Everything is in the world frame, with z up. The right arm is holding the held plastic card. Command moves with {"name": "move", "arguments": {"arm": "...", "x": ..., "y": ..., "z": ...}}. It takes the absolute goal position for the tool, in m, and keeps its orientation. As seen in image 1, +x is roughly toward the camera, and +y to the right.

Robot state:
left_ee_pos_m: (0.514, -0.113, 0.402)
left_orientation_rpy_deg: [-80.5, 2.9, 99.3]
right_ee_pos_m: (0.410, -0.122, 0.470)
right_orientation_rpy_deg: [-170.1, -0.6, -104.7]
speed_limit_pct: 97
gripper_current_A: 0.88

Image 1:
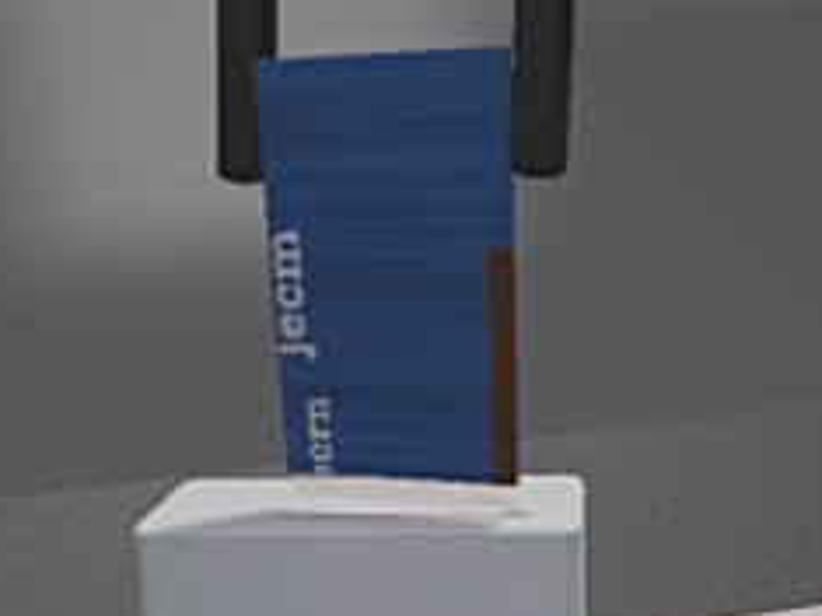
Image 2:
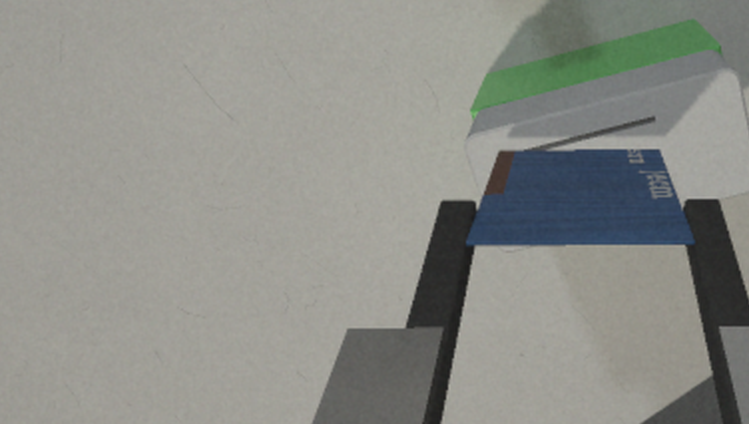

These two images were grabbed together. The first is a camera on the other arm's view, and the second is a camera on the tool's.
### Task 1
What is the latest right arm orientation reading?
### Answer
[-170.1, -0.6, -104.7]
